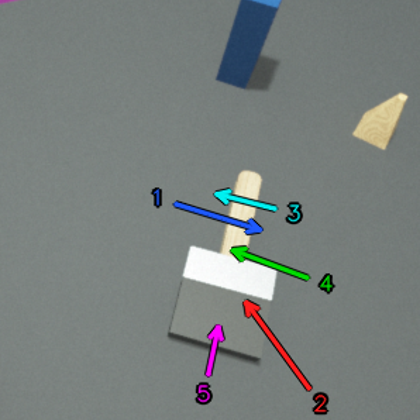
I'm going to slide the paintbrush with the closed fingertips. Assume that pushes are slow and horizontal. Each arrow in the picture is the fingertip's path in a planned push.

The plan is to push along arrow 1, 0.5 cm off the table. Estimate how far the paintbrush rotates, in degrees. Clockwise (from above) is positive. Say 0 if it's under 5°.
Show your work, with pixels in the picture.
The push goes from (176, 204) to (259, 229).
In the picture, it goes mostly right.
The center of mass is at (228, 274).
The push's line passes above the center of mass.
Pushing right, above the center of mass, turns it clockwise.
Answer: 26
